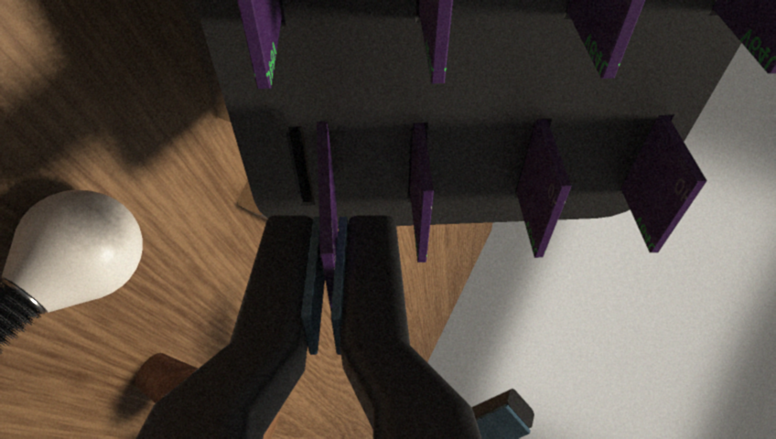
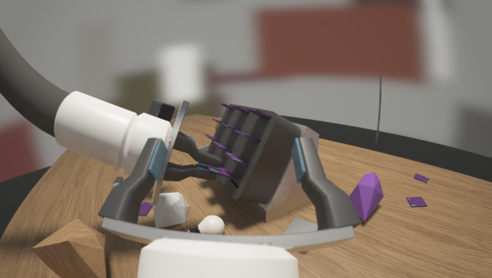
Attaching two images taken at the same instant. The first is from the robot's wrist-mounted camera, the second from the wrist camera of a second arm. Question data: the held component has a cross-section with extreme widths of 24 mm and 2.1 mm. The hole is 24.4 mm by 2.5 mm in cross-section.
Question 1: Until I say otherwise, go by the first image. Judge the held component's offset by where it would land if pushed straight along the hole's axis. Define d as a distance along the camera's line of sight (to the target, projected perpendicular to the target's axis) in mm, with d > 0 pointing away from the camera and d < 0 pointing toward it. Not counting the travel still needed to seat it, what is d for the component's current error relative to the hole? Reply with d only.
-7
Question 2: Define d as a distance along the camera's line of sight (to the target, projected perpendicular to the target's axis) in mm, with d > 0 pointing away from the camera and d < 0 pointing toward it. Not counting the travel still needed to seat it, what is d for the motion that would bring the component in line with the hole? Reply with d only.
7
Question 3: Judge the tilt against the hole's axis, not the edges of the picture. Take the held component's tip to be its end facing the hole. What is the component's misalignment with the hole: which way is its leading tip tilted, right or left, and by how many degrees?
Left, 3 degrees
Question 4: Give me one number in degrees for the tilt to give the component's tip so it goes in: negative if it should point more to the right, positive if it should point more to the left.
-3°
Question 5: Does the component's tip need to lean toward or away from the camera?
It needs to lean away from the camera.
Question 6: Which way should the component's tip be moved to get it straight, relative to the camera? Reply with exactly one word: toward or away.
away
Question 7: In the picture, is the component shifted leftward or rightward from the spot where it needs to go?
It's shifted rightward.
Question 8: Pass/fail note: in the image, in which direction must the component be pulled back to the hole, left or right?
Left
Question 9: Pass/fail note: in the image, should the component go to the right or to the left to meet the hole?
To the left
